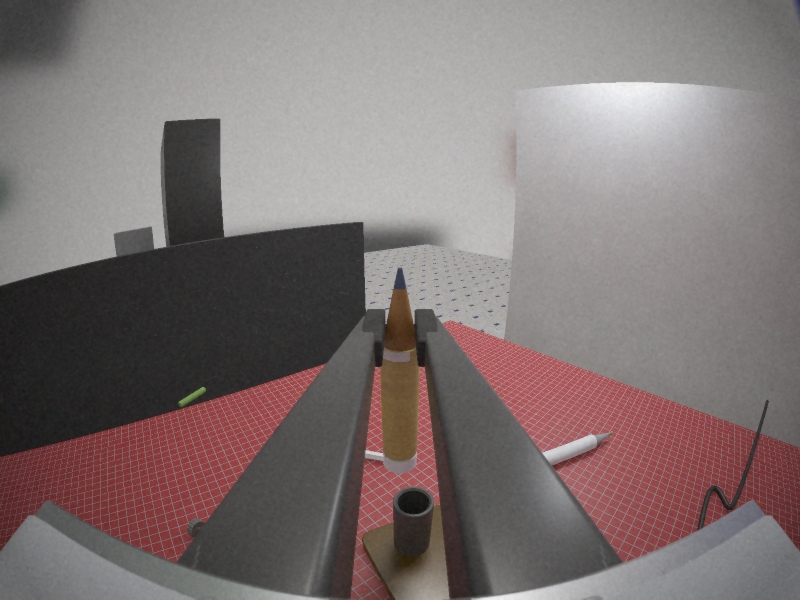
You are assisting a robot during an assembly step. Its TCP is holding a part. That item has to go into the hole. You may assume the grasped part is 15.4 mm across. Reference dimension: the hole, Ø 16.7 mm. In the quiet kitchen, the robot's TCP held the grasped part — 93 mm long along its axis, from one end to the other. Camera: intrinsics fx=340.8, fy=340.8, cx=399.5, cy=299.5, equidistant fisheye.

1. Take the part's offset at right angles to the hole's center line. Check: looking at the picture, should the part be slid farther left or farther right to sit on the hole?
Farther right
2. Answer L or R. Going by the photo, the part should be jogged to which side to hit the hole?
R
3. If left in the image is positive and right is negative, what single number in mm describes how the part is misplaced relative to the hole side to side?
+7 mm
